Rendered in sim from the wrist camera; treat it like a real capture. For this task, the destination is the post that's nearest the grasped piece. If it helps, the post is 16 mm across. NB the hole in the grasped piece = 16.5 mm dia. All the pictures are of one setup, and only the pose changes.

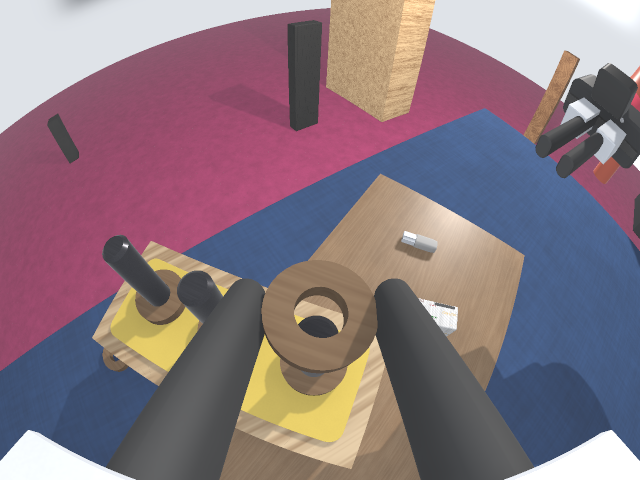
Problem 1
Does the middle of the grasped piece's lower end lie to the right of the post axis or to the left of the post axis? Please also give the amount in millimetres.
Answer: 0.0 mm
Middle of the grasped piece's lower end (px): (318, 318)
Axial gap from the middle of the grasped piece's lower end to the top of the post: 9.5 mm

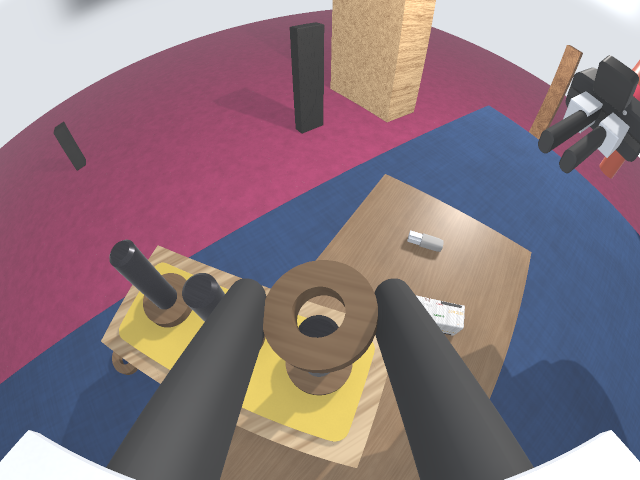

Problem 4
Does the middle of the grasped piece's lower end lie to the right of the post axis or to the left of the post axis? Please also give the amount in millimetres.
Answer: 1.1 mm right
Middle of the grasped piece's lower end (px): (322, 318)
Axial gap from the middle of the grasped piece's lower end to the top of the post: 10.9 mm

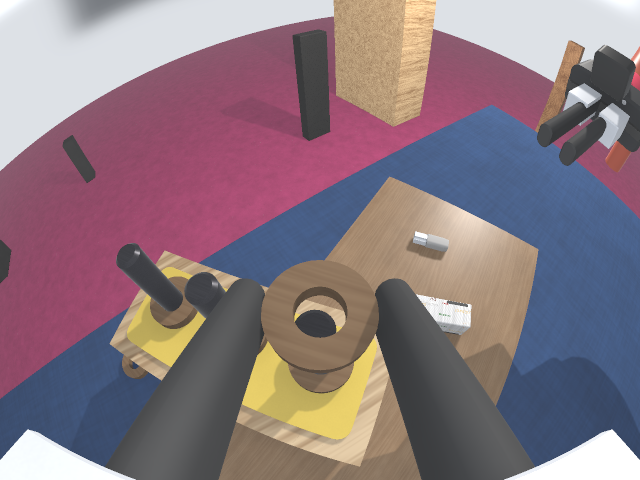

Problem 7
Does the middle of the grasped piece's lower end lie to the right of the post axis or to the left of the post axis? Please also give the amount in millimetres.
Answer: 2.5 mm right
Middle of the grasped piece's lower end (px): (320, 318)
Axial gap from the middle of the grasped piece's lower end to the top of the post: 11.9 mm

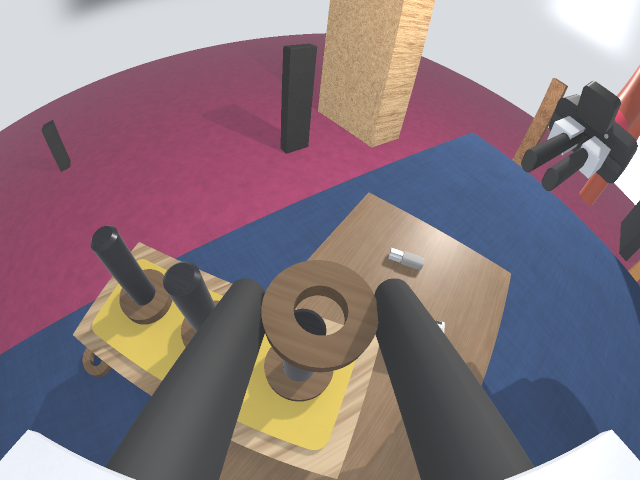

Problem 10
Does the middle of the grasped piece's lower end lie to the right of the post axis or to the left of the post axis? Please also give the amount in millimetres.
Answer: 4.5 mm right
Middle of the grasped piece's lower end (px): (319, 318)
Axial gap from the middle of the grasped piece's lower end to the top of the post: 6.7 mm

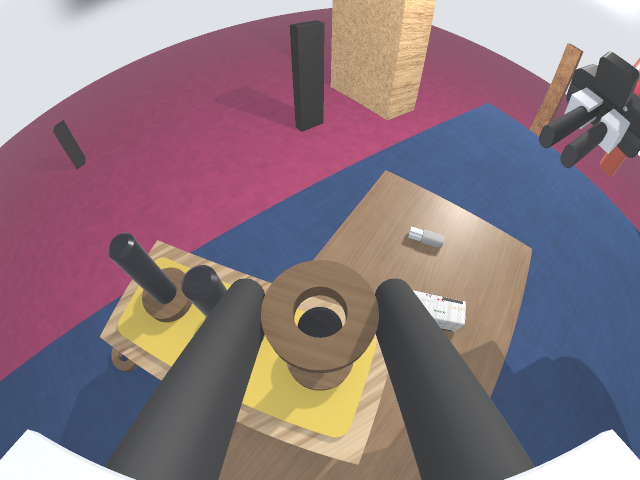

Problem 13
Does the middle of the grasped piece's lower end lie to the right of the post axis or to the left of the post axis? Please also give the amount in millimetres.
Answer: 0.0 mm
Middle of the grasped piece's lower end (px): (320, 318)
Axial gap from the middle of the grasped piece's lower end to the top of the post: 8.0 mm

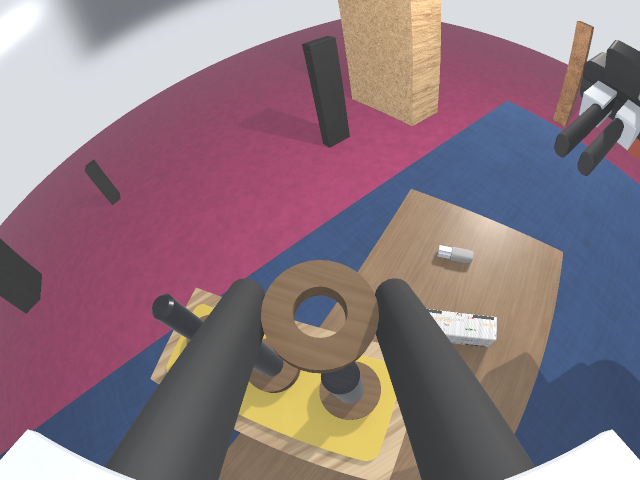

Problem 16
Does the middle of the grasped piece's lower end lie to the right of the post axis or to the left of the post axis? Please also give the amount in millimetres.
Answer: 2.8 mm left
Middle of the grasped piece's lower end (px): (320, 318)

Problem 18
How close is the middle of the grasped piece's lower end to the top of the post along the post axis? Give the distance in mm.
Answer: Hard to tell from nearly end-on: probably 25 to 38 mm. A look from the side would settle it.

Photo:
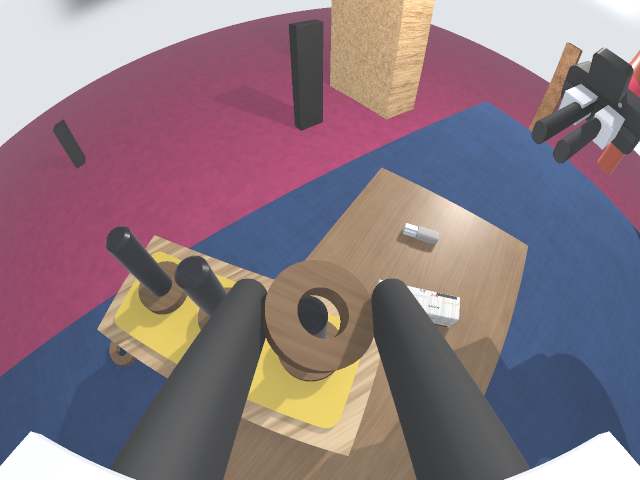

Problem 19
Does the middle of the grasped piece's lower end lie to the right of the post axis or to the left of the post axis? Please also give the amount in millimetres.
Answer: 3.5 mm right
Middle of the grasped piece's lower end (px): (316, 319)
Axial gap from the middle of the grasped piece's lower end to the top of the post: 8.7 mm

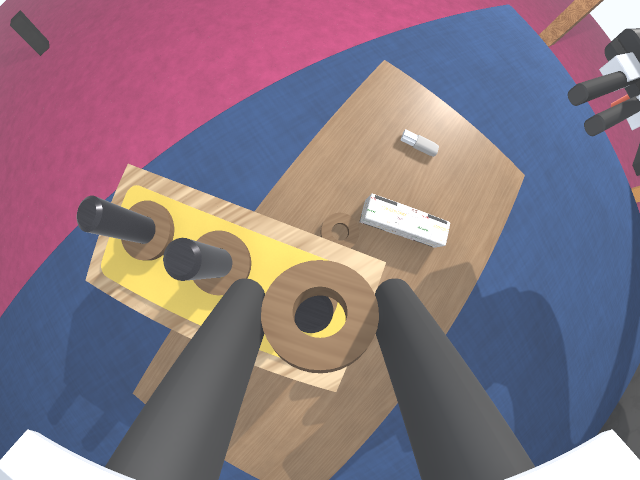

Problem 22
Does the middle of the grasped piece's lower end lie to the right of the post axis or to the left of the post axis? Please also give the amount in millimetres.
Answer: 2.2 mm right
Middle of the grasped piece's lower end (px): (320, 318)

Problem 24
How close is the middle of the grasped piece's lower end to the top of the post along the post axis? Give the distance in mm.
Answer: Hard to tell from nearly end-on: probably 4 to 16 mm. A look from the side would settle it.
